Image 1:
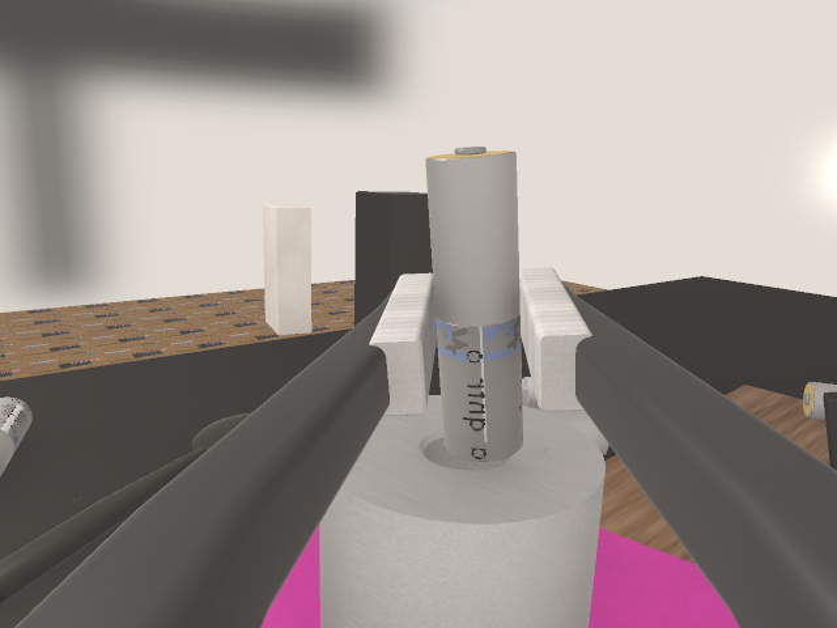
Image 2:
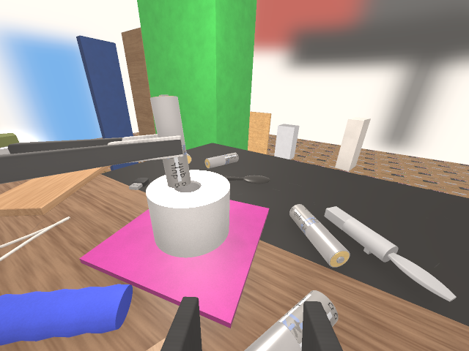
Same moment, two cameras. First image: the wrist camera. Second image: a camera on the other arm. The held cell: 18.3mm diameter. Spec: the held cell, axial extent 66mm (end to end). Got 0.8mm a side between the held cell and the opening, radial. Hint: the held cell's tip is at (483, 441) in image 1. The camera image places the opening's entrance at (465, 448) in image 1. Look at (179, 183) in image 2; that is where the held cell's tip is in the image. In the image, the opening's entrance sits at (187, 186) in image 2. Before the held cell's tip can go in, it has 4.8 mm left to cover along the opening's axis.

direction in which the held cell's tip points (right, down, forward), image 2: [0.07, 0.94, 0.33]
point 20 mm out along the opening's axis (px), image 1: (469, 370)
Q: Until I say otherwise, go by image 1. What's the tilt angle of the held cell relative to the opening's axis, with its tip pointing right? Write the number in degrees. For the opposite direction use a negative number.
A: 5
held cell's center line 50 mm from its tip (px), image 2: (168, 119)
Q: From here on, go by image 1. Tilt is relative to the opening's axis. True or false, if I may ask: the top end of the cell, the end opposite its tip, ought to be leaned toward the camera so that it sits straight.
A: False
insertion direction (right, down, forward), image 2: [-0.03, 0.91, 0.41]
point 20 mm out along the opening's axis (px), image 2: (186, 164)
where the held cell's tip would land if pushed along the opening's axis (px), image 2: (180, 188)
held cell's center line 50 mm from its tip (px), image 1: (473, 228)
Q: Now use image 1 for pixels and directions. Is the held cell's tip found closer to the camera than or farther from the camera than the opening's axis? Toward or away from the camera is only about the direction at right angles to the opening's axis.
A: closer
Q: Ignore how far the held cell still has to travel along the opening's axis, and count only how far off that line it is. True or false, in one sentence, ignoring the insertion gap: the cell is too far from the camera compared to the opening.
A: False, it is not too far from the camera.
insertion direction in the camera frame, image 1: [-0.03, 0.98, 0.22]
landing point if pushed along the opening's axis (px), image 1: (482, 460)
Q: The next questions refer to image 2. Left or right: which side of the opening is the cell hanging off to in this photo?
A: left
